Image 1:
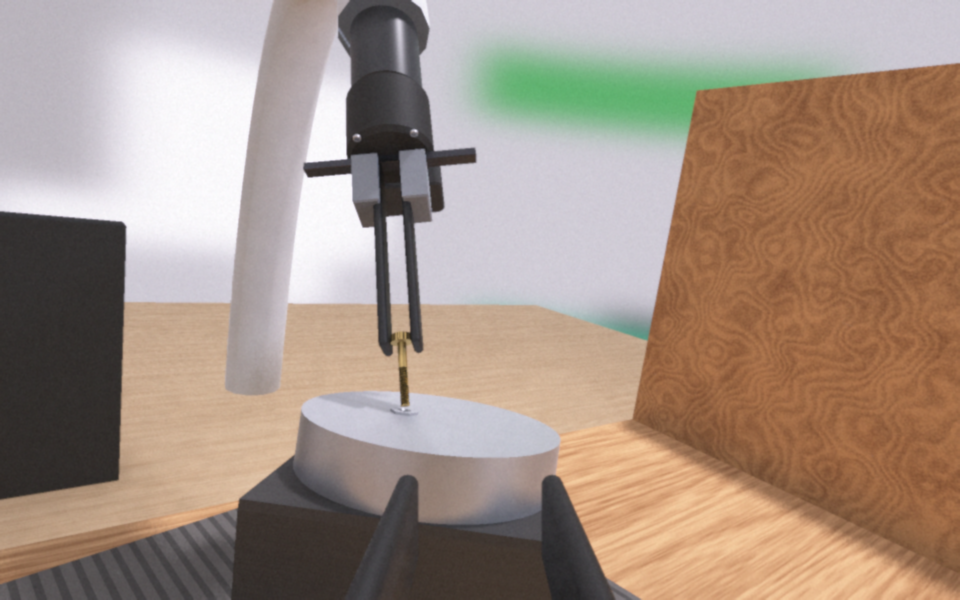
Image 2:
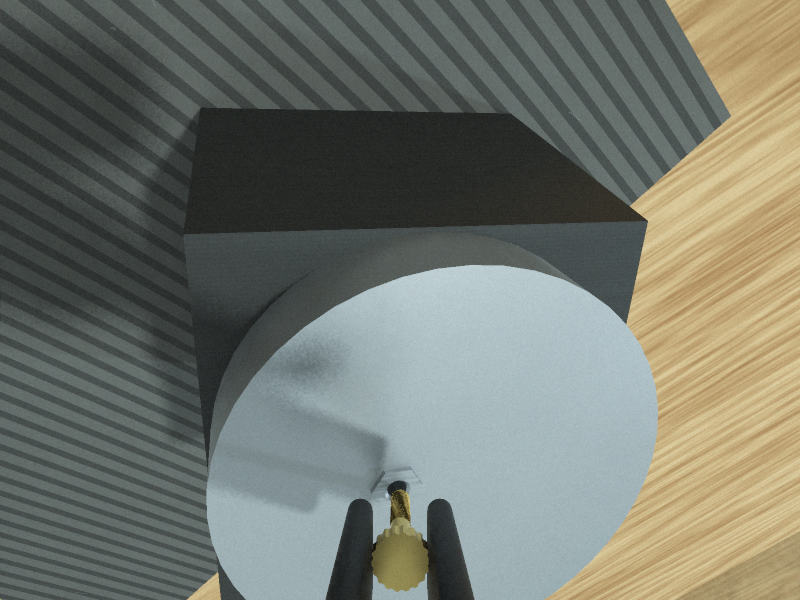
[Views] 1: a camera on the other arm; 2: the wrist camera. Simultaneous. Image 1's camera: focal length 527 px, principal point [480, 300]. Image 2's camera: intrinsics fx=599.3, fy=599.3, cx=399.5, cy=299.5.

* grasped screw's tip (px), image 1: [405, 406]
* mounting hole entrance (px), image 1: [404, 410]
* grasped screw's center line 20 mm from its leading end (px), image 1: [403, 368]
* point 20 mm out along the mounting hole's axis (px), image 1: [409, 371]
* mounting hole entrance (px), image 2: [397, 490]
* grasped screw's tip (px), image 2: [400, 498]
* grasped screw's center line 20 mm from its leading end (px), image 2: [400, 526]
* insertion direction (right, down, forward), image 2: [-0.24, -0.39, 0.89]
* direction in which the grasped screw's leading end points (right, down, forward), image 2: [0.00, 0.00, 1.00]
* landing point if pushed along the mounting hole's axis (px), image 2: [398, 492]
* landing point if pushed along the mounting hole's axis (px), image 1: [404, 410]

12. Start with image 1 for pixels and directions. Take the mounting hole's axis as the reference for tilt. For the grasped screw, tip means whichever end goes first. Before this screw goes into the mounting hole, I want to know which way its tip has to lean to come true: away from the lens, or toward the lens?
Away from the lens

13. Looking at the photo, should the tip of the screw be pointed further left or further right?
It should be pointed further left.

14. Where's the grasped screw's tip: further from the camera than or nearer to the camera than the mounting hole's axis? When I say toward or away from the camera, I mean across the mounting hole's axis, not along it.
nearer

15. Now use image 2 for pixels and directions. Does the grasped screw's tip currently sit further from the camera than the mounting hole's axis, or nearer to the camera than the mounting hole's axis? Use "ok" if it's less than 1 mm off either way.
ok

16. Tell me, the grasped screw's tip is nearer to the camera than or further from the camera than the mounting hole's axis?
further

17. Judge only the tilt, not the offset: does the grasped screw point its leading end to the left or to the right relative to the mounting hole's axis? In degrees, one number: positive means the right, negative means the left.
6

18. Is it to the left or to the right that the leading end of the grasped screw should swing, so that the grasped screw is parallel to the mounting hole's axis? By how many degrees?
6° left
